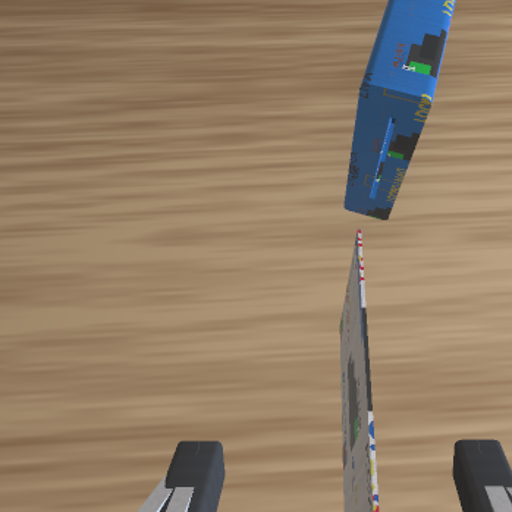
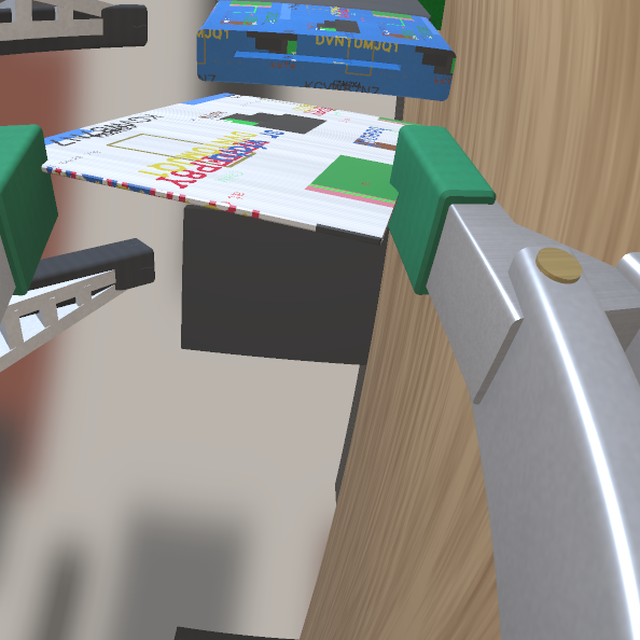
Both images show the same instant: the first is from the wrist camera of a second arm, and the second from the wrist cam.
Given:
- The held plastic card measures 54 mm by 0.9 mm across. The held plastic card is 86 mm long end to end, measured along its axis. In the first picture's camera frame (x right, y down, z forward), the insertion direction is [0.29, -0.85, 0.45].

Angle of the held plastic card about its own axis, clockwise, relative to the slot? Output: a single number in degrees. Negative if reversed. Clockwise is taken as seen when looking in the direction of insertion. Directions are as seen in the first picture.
0
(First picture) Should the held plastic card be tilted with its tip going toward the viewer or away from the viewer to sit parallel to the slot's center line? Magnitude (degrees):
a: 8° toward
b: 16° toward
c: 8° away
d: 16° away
b
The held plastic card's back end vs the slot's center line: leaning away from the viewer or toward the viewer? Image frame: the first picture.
Toward
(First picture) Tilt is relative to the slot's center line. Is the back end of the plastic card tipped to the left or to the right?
right
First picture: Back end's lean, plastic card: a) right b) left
a
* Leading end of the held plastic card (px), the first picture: (348, 284)
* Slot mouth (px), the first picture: (381, 165)
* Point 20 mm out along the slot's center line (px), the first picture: (366, 221)
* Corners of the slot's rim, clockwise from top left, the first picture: (390, 119), (396, 121), (374, 198), (370, 197)
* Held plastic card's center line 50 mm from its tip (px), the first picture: (357, 498)
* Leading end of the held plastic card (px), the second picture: (320, 108)
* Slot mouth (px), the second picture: (317, 59)
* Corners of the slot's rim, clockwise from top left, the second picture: (236, 51), (398, 64), (397, 69), (236, 56)
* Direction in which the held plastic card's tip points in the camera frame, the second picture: [0.38, -0.31, 0.87]
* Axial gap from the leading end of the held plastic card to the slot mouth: 39.8 mm
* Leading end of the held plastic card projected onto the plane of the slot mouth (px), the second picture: (317, 59)
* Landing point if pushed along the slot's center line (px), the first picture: (381, 165)
